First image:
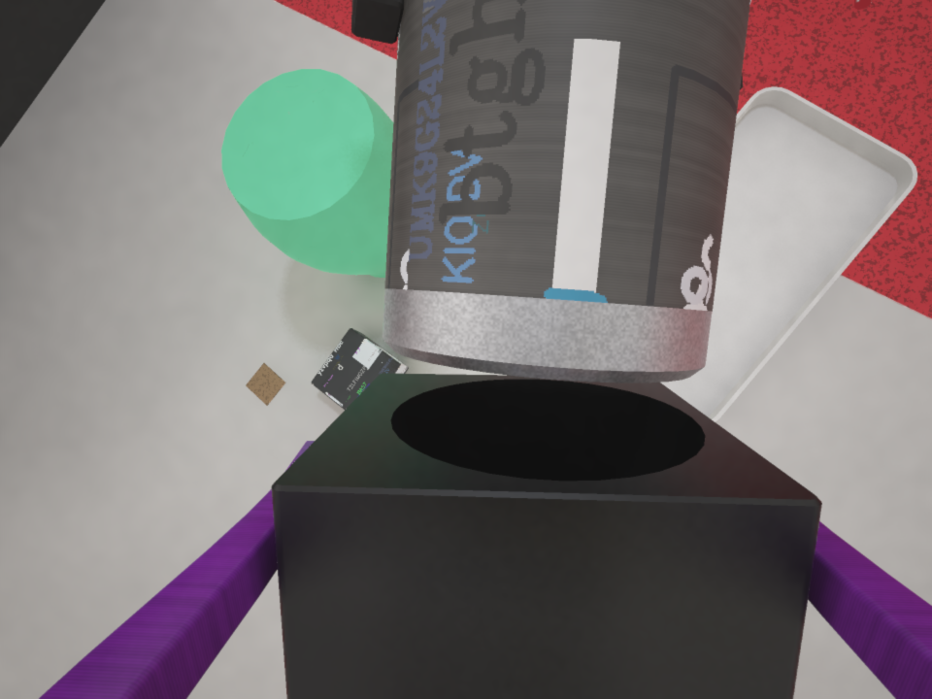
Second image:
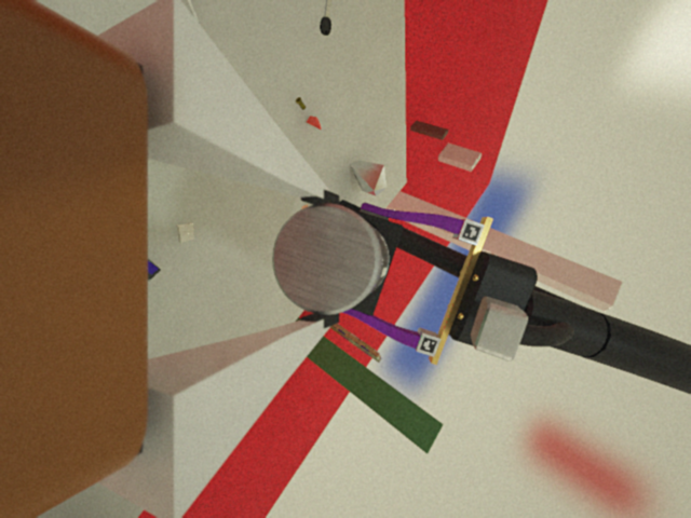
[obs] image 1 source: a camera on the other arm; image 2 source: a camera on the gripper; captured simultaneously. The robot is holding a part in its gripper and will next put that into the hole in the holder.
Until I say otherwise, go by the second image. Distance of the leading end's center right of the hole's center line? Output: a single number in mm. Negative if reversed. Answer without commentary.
3.9

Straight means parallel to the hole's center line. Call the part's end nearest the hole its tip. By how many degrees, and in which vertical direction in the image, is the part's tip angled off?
5° down

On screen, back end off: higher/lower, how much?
Higher, 5°

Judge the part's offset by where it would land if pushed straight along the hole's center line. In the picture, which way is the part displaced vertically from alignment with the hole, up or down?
Down

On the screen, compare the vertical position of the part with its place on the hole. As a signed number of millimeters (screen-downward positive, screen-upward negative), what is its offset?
+3.2 mm

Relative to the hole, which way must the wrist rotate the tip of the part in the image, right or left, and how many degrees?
Left, 3 degrees
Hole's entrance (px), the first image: [540, 414]
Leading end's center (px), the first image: [536, 356]
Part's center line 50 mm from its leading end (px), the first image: [558, 90]
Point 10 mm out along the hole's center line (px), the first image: [542, 368]
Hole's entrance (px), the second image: [347, 253]
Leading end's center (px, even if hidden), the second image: [350, 258]
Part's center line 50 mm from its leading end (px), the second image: [333, 258]
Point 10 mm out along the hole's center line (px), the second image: [346, 254]
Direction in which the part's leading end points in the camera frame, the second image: [0.22, 0.00, 0.98]
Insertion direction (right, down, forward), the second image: [0.16, -0.09, 0.98]
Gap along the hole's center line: 13.4 mm
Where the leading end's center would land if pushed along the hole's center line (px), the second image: [352, 257]
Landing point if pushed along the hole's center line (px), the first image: [534, 421]
